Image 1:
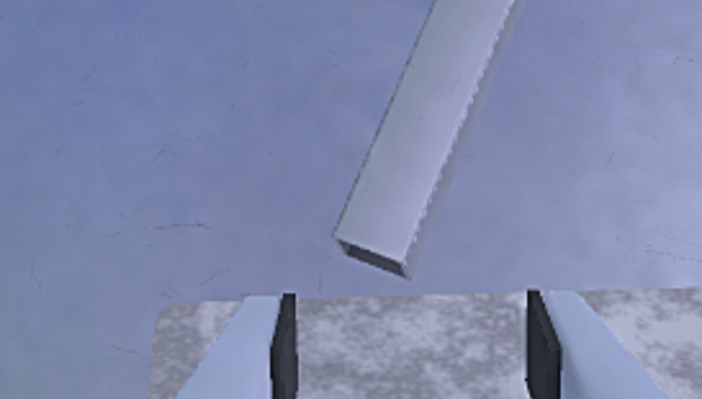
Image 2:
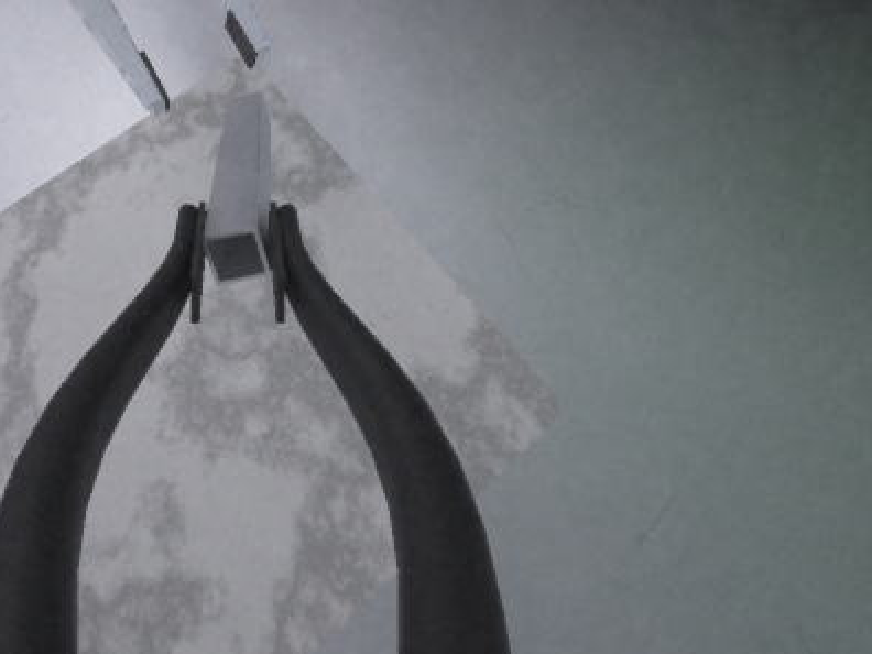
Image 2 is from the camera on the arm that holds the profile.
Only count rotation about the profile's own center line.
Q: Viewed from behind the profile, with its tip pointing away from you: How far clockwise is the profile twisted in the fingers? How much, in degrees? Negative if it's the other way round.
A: -15
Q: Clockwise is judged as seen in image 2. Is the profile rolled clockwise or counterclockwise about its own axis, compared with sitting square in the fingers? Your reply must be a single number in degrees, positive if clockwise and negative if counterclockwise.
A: -15
